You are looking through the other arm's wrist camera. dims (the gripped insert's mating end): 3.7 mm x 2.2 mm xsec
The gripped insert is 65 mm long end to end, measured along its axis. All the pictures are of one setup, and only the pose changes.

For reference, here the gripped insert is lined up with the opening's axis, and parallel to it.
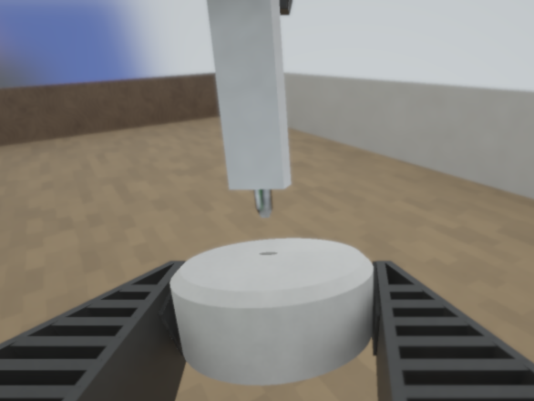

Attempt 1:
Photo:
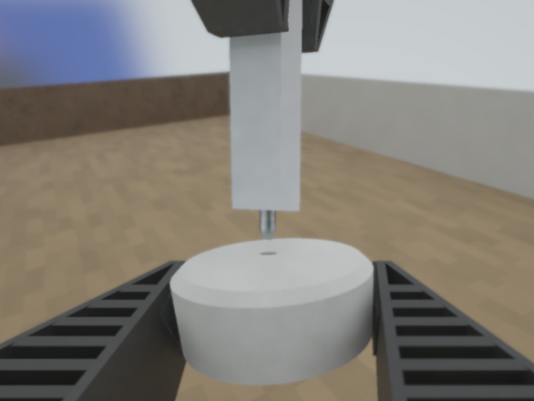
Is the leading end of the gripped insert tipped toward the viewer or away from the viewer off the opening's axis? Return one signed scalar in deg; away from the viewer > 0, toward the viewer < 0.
-8
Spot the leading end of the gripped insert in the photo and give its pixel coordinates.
(267, 239)
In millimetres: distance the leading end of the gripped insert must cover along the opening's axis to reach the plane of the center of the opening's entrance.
3 mm

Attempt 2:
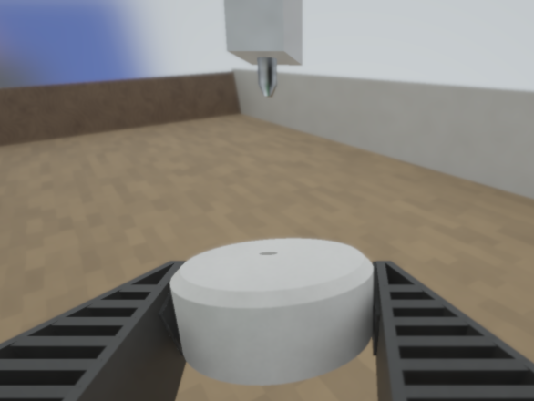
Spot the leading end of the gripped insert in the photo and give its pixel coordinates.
(268, 96)
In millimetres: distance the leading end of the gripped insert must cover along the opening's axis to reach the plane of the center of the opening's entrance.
30 mm
